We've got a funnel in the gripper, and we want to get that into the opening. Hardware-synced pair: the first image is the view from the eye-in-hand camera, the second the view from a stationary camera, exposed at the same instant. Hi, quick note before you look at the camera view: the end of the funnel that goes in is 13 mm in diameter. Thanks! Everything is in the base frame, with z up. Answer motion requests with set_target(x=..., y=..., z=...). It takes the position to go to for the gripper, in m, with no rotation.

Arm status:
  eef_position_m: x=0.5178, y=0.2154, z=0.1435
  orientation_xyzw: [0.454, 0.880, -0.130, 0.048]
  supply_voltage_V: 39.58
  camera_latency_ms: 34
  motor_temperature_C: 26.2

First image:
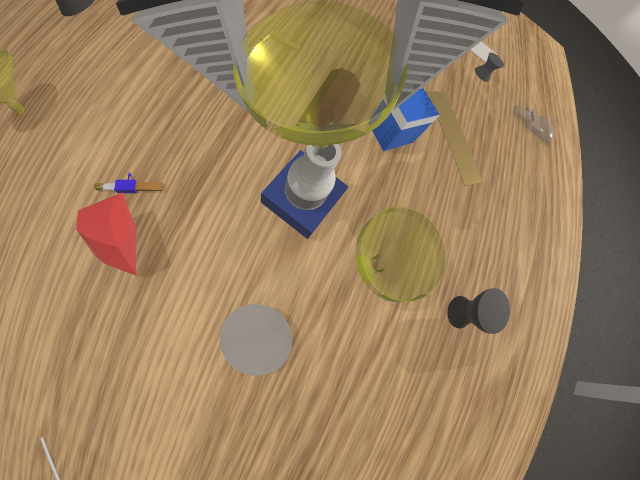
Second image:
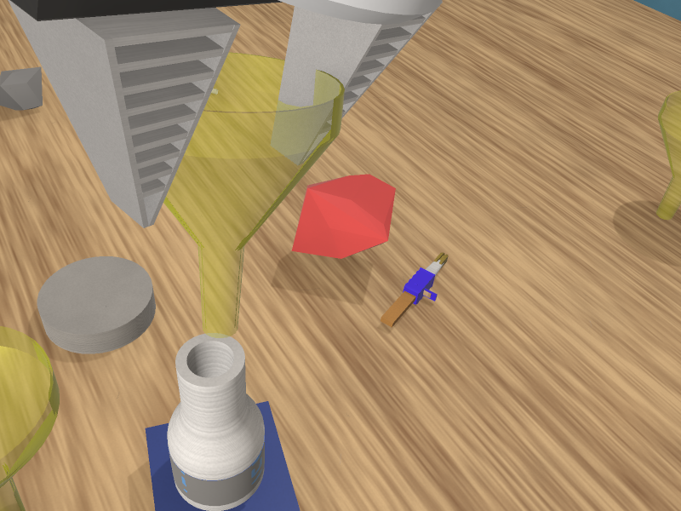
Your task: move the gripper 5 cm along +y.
set_target(x=0.5178, y=0.2654, z=0.1435)
